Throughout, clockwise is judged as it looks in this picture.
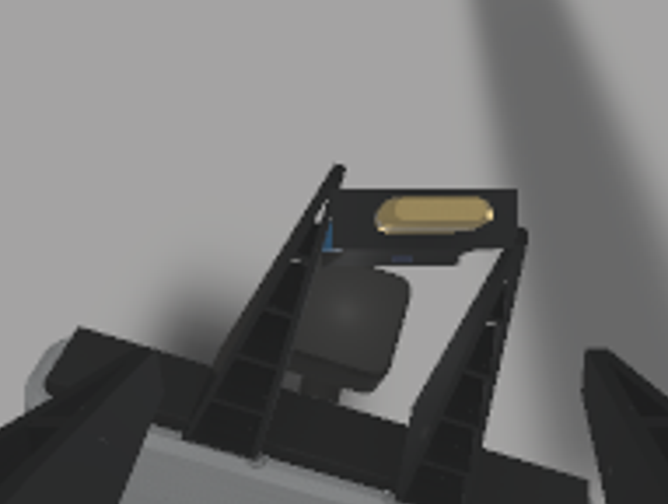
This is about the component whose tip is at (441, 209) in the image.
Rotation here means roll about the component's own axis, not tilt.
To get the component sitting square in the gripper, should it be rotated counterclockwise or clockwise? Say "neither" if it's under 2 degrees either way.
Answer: clockwise
